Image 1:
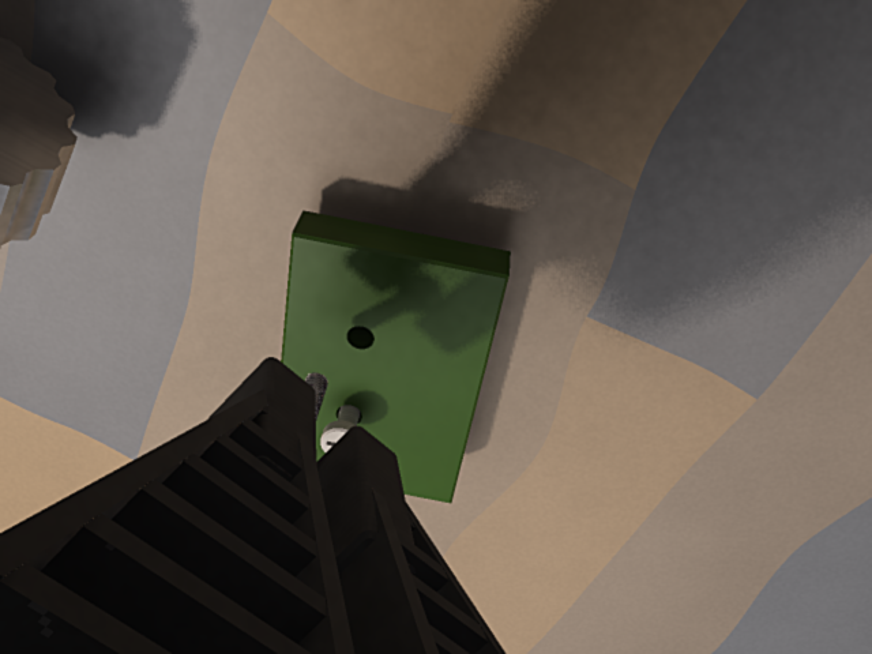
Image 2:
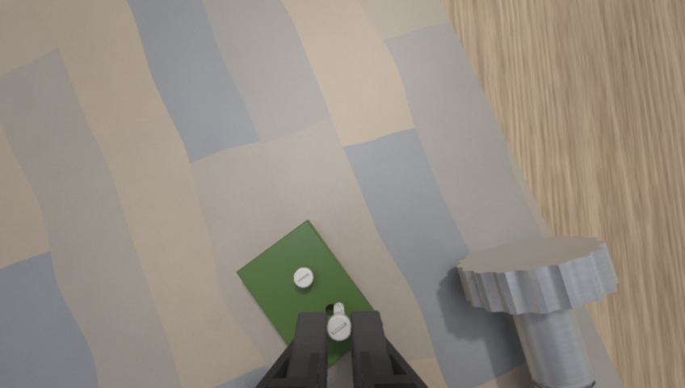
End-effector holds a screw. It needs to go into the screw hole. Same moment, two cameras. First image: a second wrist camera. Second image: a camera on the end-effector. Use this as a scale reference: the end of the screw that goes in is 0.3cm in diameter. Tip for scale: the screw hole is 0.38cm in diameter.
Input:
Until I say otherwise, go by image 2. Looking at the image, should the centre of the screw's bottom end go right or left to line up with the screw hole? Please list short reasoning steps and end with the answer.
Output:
Tip at [338, 307], screw hole at [331, 310]
Gap along the axis ≈ 9.4 mm
Pushed straight in, it lands at [338, 299]
Its miss has a component of 7.5 px right
Scale that way ≈ 3.15 px/mm
Offset = 7.5 / 3.15 = 2.4 mm
So: left
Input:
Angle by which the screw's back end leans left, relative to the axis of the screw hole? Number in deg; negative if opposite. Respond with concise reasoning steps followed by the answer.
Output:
Tip at [338, 307]
10 mm back along its center line: [339, 319]
If it were straight, that would be at [339, 319]
The difference has a component of 0.0 px left
At about 3.93 px/mm, that's 0.0 / 3.93 = 0.0 mm
Its back end leans asin(0.0 / 10) = 0° that way
So: 0
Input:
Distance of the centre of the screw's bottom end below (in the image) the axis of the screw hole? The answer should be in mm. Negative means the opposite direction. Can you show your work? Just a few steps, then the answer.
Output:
Tip at [338, 307], screw hole at [331, 310]
Gap along the axis ≈ 9.4 mm
Pushed straight in, it lands at [338, 299]
Its miss has a component of 10.5 px up in the image
Scale that way ≈ 3.24 px/mm
Offset = 10.5 / 3.24 = 3.2 mm
So: -3.2
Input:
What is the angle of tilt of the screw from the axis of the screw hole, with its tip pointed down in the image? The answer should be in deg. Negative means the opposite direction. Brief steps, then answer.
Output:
Tip at [338, 307]
10 mm back along its center line: [339, 319]
If it were straight, that would be at [339, 319]
The difference has a component of 0.0 px up in the image
At about 4.05 px/mm, that's 0.0 / 4.05 = 0.0 mm
Its back end leans asin(0.0 / 10) = 0° that way
So: 0
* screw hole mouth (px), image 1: [360, 337]
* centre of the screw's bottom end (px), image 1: [316, 381]
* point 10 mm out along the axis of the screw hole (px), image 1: [347, 382]
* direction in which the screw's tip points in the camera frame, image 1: [0.10, -0.55, 0.83]
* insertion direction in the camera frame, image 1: [0.10, -0.55, 0.83]
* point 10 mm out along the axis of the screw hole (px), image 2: [330, 320]
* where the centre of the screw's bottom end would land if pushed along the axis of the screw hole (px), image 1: [331, 339]
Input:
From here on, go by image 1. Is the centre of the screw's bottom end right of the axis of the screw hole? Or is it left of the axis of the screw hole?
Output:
left
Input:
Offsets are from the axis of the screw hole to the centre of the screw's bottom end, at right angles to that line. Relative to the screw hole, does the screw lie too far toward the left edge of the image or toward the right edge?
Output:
It lies too far toward the left edge.
